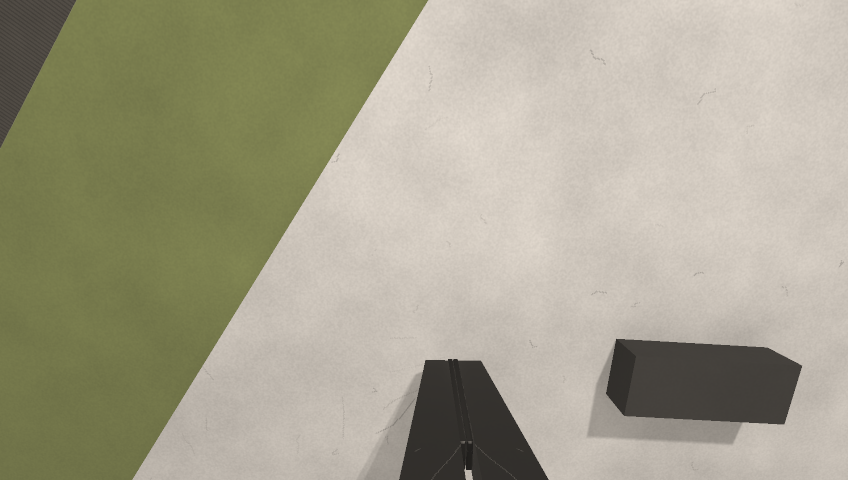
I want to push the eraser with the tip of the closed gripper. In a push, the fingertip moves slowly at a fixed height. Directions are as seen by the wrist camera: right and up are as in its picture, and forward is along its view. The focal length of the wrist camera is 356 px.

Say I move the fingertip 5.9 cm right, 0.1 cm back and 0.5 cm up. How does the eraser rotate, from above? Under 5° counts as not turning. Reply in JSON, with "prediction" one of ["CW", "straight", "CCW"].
{"prediction": "CW"}
